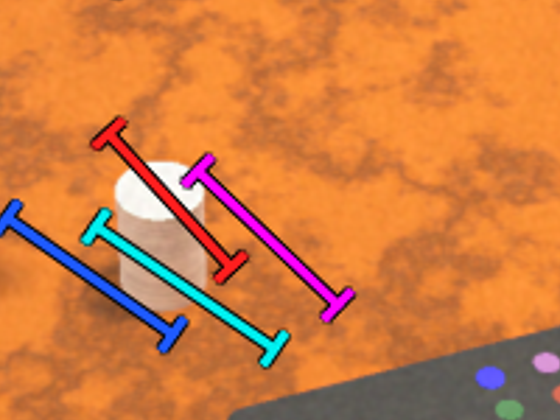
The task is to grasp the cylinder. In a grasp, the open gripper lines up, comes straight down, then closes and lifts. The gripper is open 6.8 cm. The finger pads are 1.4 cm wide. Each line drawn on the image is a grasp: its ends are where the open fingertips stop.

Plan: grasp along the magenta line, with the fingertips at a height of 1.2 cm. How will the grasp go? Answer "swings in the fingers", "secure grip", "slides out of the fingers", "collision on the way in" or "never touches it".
never touches it
